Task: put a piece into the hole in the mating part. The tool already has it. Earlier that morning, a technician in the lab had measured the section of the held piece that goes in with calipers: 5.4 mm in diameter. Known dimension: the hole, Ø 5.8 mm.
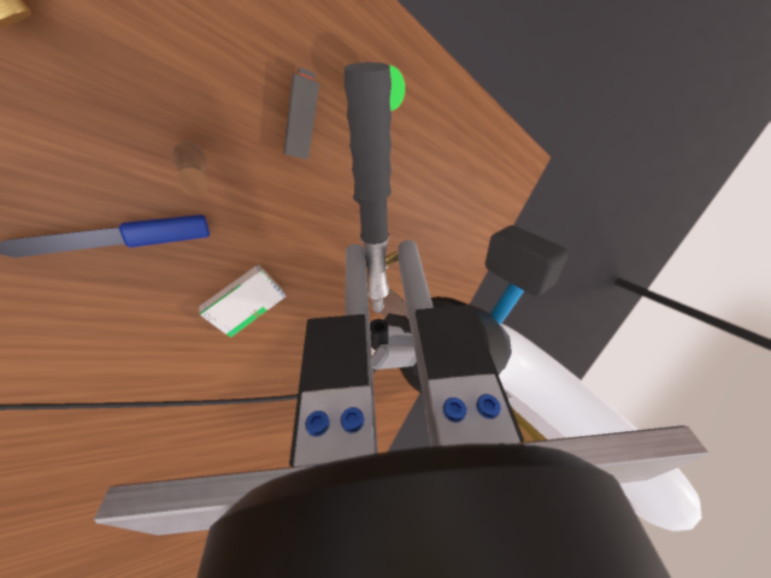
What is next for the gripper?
It's lined up and straight, so slide it straight in.
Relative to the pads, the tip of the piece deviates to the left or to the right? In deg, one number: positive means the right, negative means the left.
-1.0
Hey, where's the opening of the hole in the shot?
[378, 326]
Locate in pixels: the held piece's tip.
[377, 310]
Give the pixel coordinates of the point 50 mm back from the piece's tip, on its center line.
[374, 223]
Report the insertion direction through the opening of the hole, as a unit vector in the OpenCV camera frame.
[0.01, 0.70, 0.72]
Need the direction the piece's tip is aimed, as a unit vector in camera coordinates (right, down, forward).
[0.01, 0.70, 0.72]
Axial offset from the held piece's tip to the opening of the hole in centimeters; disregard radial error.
1.3 cm
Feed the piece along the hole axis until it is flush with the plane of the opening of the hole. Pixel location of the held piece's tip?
[378, 326]
